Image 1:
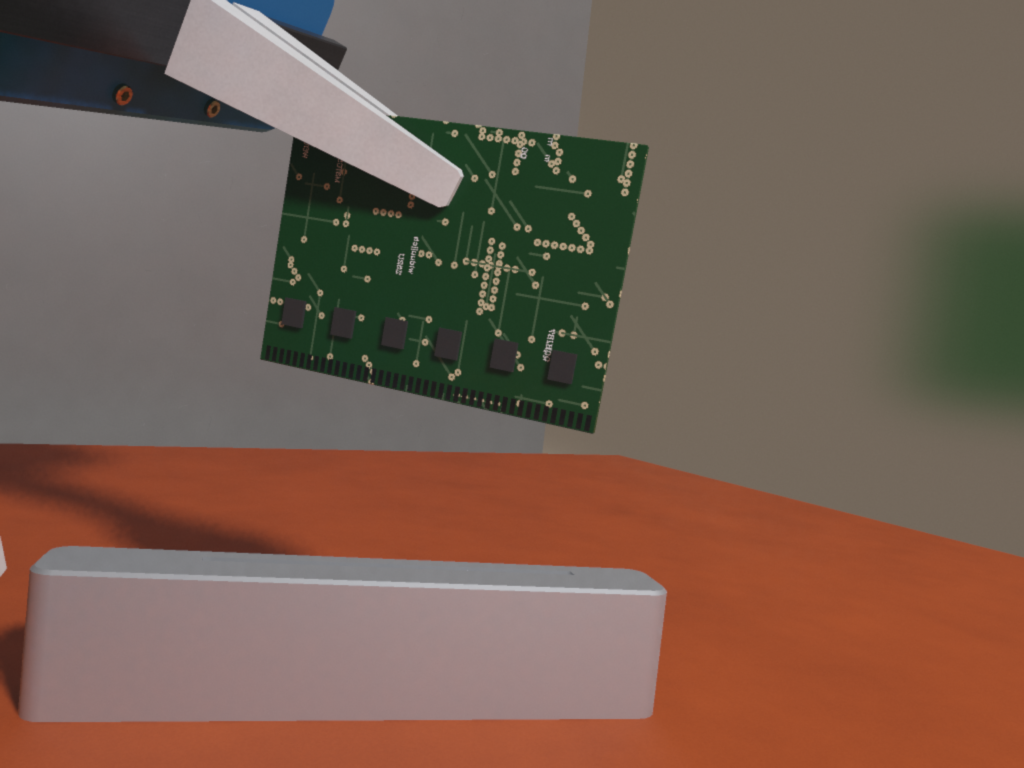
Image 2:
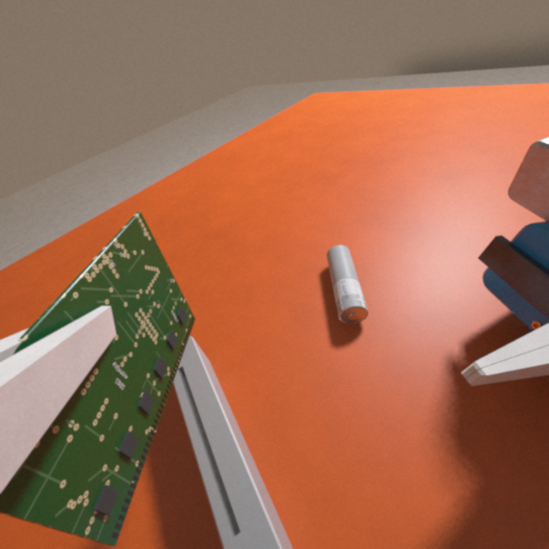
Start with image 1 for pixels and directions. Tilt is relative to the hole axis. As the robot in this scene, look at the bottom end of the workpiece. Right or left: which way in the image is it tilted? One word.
left

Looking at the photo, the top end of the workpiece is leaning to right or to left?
right

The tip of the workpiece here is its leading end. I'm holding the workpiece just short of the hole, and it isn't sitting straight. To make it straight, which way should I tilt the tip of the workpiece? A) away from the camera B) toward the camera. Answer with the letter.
B
